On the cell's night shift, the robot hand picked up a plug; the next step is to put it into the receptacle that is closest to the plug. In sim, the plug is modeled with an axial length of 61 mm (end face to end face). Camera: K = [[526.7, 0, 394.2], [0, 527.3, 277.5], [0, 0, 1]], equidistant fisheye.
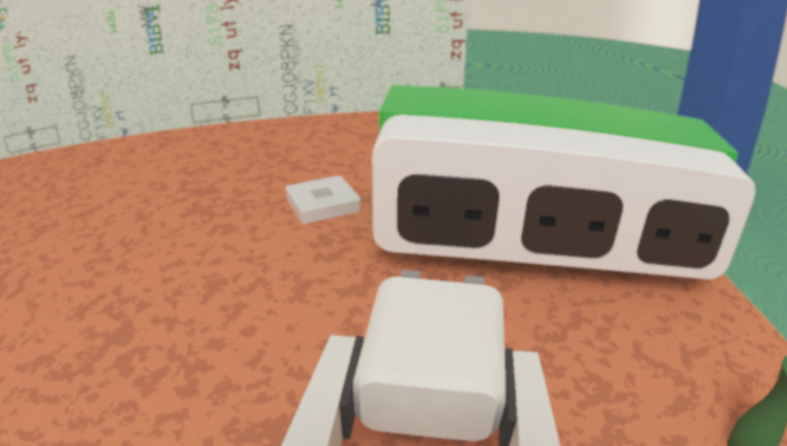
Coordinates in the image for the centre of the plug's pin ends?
x=442, y=277
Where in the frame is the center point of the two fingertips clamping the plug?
x=432, y=360
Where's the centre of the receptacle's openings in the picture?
x=447, y=212
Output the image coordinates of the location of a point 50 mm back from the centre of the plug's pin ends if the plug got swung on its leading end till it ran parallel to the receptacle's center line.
x=434, y=383
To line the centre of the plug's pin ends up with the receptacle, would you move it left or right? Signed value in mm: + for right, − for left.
-0.1
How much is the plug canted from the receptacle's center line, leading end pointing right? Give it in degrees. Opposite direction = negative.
1
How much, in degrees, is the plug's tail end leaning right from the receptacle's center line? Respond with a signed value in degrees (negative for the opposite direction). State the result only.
-1
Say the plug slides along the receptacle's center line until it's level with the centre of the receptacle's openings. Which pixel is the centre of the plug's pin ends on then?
x=447, y=212
